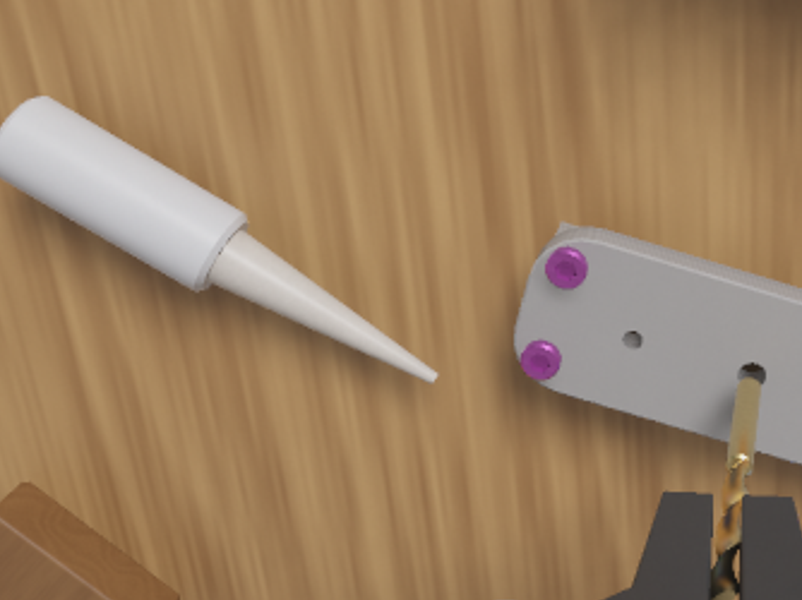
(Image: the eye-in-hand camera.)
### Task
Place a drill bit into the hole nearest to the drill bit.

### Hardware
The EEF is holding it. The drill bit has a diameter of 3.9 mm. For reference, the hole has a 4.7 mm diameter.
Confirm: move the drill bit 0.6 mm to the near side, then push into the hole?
No. Swing the drill bit's back end 4 degrees right, pivoting on its leading end. Then make that move, and slide it straight in.
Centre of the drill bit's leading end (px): (749,387)
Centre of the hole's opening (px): (751,375)
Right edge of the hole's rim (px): (766,375)
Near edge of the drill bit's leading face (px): (749,376)
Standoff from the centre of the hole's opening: 2.9 mm
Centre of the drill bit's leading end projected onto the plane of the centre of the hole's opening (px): (749,379)
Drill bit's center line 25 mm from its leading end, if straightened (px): (749,469)
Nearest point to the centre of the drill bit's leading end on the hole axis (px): (751,384)
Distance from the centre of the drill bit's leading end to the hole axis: 0.8 mm
